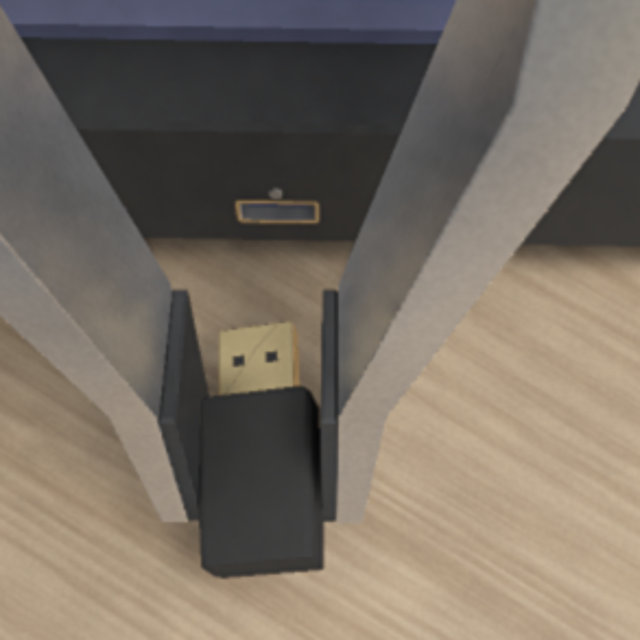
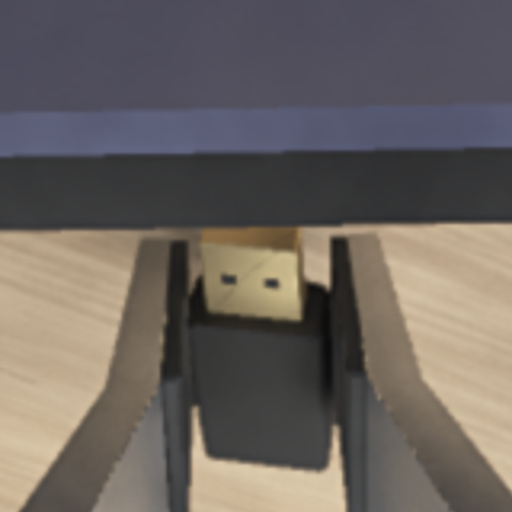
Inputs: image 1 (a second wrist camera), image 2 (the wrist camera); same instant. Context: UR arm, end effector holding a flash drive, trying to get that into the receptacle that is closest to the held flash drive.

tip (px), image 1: [258, 332]
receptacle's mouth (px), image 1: [277, 211]
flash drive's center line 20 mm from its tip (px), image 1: [261, 451]
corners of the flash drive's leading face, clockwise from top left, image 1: [217, 330], [292, 320], [298, 334], [226, 343]
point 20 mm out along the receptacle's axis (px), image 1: [274, 326]
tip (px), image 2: [250, 234]
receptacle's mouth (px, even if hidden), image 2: [268, 92]
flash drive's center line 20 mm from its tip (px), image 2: [261, 345]
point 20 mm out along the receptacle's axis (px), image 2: [269, 215]
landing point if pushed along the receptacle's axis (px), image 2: [247, 101]
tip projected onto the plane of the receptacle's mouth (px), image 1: [263, 206]
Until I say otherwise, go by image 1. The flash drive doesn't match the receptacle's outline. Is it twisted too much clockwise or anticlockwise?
anticlockwise
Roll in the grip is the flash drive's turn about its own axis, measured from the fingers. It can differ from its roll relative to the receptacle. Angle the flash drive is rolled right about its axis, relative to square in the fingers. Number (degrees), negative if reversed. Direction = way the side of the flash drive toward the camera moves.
-11.2
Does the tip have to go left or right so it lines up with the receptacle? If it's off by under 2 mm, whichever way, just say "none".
right
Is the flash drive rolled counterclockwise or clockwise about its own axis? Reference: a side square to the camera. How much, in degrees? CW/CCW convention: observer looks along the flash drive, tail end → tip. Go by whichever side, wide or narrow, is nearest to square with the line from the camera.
15.0 degrees counterclockwise
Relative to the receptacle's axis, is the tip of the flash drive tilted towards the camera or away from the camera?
away
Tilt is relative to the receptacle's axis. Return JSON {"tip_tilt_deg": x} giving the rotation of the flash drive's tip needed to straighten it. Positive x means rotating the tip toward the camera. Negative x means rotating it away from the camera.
{"tip_tilt_deg": 3.5}
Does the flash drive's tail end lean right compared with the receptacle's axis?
yes
